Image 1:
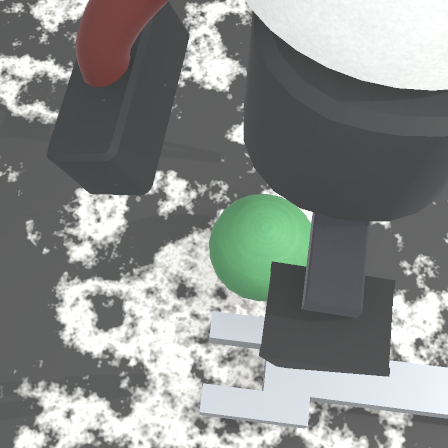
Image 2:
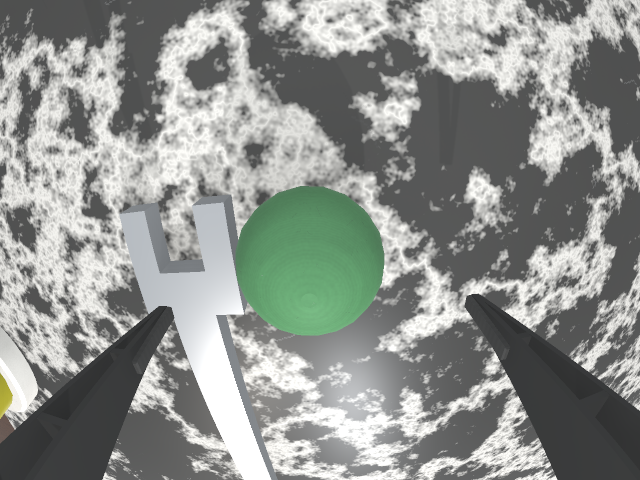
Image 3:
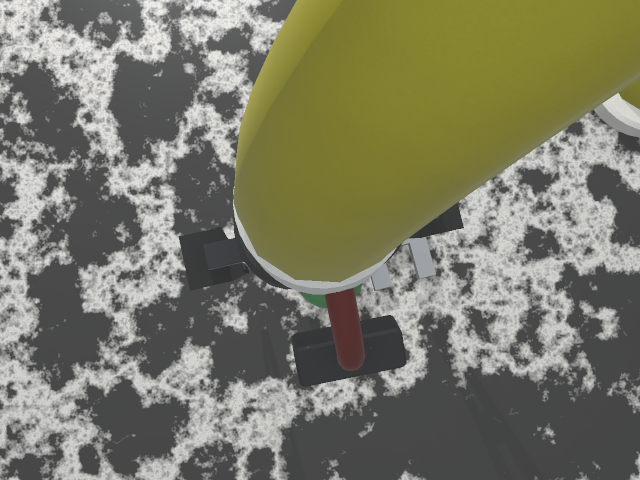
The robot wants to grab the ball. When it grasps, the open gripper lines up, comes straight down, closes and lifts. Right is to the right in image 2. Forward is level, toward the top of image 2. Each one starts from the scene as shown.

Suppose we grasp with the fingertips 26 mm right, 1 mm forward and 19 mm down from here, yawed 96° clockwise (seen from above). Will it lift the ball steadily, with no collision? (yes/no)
no

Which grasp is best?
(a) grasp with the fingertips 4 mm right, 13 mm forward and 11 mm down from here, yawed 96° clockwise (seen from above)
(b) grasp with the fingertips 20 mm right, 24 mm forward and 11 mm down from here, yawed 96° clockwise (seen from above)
(a)

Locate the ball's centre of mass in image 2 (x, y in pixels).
[309, 260]

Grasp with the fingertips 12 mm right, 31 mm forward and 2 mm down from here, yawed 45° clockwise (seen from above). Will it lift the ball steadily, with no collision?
No

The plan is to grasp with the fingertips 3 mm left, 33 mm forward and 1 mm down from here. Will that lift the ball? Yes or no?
No

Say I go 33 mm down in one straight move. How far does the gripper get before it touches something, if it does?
About 19 mm

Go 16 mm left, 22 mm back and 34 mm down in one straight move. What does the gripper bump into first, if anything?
The wrench
